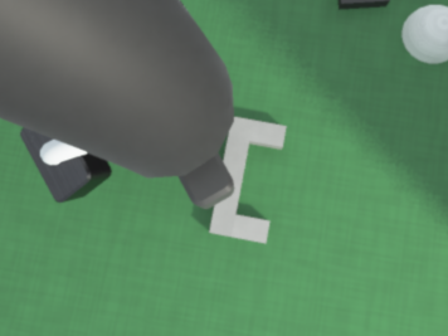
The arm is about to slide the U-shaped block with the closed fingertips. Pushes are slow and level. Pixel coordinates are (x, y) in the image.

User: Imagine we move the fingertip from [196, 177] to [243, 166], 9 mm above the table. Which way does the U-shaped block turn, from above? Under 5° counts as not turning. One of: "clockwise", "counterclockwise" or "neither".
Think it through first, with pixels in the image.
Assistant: In the image, it goes mostly right.
The center of mass is at [241, 177].
The push's line passes above the center of mass.
Pushing right, above the center of mass, turns it clockwise.
Answer: clockwise
